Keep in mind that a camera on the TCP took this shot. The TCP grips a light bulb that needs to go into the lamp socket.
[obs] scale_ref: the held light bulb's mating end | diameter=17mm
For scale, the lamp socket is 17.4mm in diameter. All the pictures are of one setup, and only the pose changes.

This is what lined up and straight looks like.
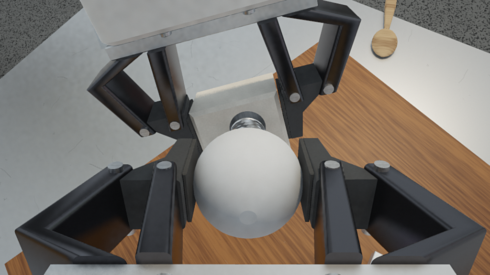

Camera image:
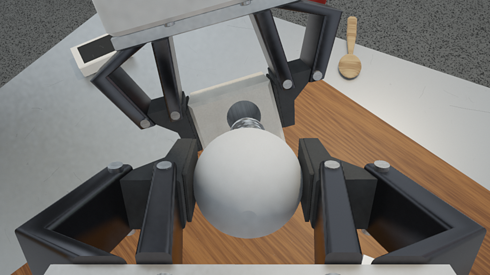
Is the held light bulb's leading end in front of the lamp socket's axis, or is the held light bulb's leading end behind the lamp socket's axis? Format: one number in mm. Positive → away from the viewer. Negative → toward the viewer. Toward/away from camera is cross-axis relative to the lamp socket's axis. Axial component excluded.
+2.9
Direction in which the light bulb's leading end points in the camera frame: [0.01, -0.46, 0.89]
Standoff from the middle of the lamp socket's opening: 16.9 mm

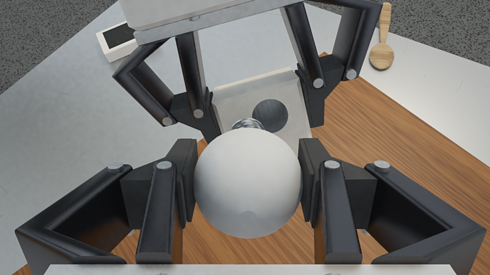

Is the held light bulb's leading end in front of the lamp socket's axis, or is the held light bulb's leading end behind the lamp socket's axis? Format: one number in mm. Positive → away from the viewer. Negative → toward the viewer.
+3.1
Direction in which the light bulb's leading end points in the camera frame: [0.01, -0.46, 0.89]
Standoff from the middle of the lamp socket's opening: 8.3 mm

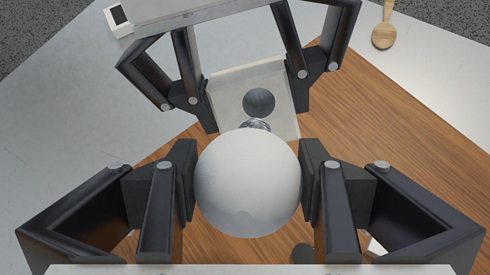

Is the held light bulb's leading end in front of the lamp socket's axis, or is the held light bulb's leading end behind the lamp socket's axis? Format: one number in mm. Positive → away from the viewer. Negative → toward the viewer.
+4.3
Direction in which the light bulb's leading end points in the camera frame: [0.09, -0.46, 0.88]
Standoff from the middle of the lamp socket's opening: 26.2 mm

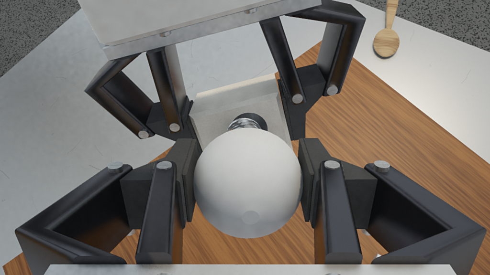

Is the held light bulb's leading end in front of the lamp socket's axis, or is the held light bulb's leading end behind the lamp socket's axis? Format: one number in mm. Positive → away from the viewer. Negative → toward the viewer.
+0.9
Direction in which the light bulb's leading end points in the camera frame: [-0.03, -0.46, 0.89]
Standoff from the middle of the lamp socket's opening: 2.2 mm

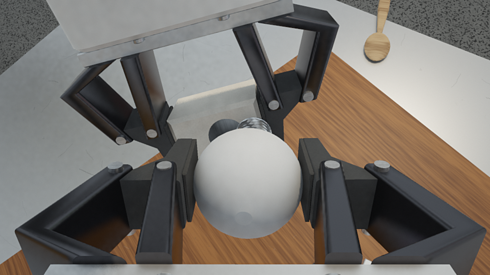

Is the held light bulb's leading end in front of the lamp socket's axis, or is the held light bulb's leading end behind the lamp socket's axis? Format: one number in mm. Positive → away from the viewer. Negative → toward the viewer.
-2.5
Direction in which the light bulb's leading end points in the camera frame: [0.08, -0.47, 0.88]
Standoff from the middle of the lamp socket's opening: 0.7 mm
